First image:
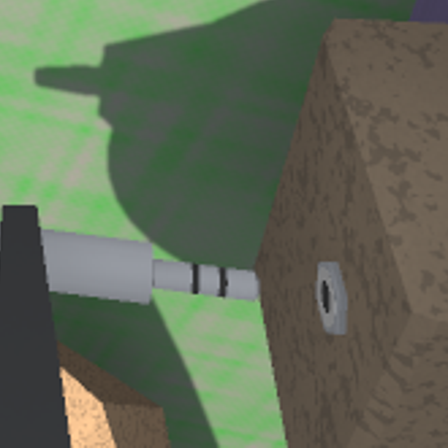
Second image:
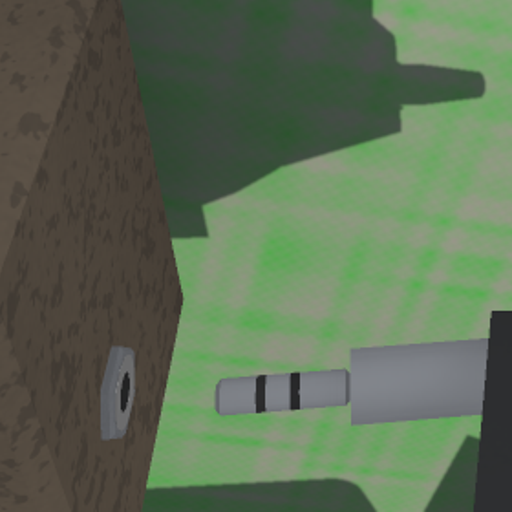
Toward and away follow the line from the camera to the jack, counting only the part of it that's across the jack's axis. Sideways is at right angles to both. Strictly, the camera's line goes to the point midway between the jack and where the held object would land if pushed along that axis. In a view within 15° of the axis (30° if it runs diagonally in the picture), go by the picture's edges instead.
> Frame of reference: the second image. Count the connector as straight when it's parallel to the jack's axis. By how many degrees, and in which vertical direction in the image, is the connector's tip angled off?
2° down
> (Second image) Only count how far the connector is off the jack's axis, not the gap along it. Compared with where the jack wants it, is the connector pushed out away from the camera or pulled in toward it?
Pushed out
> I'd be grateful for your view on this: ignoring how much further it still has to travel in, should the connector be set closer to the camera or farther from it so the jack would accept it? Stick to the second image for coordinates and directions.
closer
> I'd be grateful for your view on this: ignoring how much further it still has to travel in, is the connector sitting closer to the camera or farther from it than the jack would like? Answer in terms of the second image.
farther
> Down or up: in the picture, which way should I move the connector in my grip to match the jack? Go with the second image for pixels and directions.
up
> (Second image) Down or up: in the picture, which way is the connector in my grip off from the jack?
down
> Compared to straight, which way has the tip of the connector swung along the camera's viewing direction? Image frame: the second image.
Toward the camera
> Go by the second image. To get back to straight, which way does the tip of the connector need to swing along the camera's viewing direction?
Away from the camera
